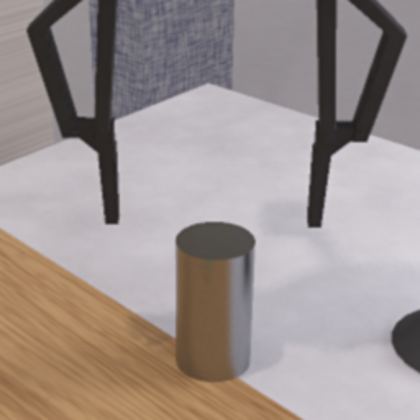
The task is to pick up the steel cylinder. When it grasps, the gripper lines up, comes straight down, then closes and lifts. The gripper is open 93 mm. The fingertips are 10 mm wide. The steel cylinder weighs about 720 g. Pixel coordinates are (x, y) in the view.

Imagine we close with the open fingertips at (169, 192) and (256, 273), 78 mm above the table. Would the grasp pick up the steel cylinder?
No.
